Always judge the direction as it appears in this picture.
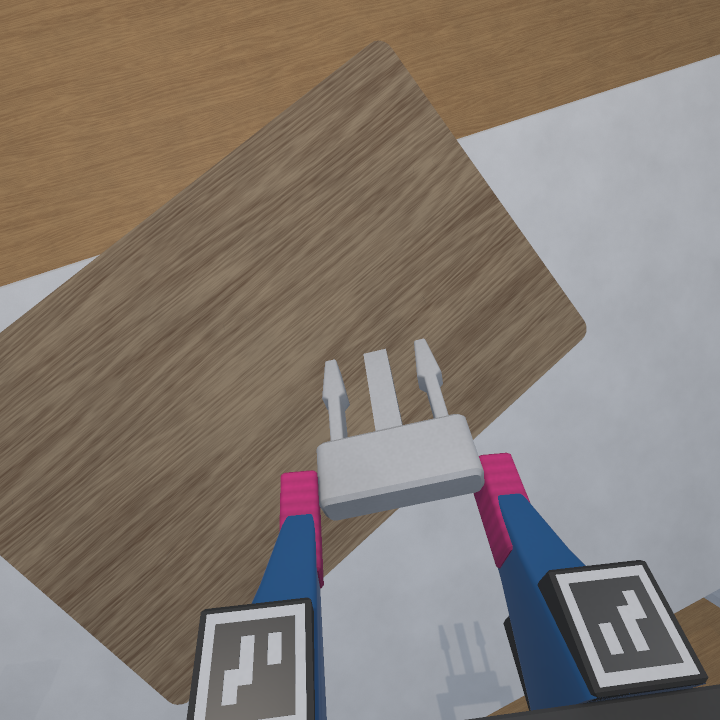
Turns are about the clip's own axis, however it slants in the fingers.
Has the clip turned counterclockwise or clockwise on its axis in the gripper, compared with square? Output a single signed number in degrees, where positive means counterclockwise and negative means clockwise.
+13

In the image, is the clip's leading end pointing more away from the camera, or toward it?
away

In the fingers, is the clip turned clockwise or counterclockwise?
counterclockwise
